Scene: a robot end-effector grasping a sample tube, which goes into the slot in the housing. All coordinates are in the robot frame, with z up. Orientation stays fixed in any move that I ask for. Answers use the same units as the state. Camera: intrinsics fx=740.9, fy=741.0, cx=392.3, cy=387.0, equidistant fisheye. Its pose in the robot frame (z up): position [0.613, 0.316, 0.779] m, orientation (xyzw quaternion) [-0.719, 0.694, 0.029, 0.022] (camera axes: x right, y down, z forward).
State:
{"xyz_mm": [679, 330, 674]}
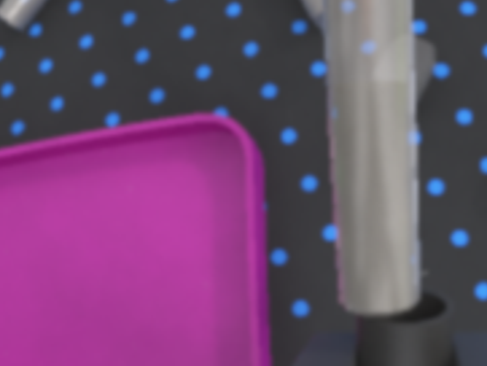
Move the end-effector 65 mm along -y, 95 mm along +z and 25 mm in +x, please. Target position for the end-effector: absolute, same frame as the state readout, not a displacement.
[704, 265, 769]
